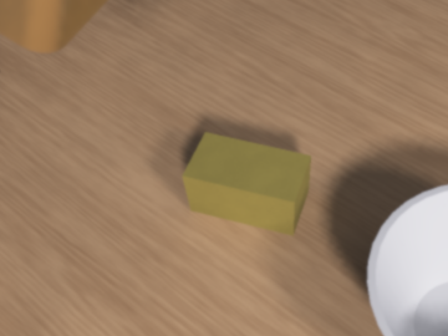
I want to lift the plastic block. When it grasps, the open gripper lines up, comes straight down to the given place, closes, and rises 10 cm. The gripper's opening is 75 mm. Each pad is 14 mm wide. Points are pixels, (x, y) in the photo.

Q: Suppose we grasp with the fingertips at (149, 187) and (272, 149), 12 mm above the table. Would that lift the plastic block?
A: No
